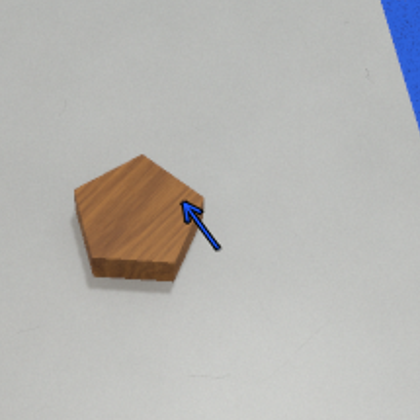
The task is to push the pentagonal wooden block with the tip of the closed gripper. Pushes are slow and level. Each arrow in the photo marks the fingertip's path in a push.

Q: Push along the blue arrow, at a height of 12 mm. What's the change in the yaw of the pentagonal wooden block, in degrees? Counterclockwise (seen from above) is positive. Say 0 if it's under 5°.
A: 29
